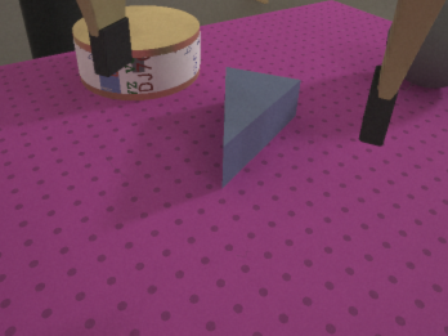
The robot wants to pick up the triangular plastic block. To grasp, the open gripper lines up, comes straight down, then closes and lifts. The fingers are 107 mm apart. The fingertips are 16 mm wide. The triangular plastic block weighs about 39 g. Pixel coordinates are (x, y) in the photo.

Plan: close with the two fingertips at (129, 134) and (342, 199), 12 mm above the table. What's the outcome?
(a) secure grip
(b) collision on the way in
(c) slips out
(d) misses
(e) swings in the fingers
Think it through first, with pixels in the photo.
Way in: clear.
The fingers overlap it by 13 mm from their tips.
Width at the pads: 7 mm
Once gripped, the pads press on it about 15° from head-on.
Weight: about 39 g
Center of mass: (250, 112), 43 mm horizontally from the middle of where it's gripped
The pads can hold that.
Answer: a
